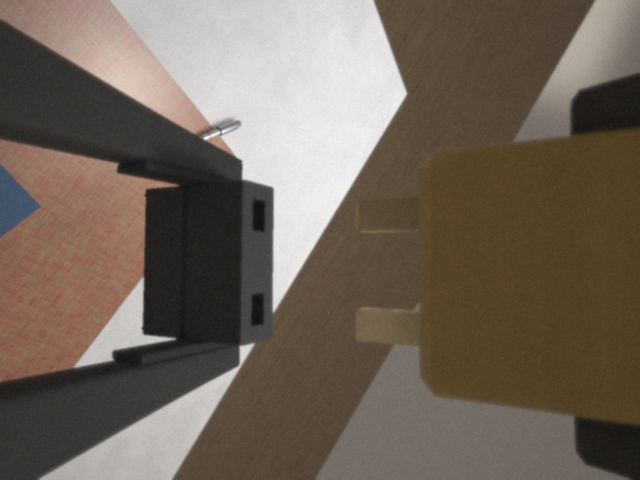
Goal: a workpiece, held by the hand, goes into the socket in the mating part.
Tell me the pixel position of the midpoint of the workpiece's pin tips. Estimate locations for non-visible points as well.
[359, 269]

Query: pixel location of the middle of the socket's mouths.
[258, 262]

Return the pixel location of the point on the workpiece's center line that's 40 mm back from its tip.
[583, 273]

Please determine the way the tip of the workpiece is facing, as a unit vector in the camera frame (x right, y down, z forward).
[-0.89, 0.01, 0.46]

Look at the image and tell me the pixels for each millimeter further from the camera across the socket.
2.4

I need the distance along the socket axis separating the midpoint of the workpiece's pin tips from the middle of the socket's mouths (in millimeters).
25.8 mm

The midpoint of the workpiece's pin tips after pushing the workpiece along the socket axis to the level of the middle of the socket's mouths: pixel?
[255, 268]

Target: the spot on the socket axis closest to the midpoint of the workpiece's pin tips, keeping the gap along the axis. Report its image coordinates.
[361, 263]

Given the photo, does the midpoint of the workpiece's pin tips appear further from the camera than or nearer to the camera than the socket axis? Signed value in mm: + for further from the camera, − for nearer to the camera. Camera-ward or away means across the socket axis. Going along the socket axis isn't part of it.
-1.0

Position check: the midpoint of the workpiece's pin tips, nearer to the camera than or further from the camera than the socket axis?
nearer

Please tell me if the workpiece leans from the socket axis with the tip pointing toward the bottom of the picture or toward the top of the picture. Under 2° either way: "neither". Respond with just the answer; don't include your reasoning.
neither

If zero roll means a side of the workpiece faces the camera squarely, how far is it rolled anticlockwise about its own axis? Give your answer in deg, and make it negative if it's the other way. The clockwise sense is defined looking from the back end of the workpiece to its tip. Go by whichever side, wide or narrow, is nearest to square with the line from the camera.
+1

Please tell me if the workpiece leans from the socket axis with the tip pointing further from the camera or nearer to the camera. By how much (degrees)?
0°
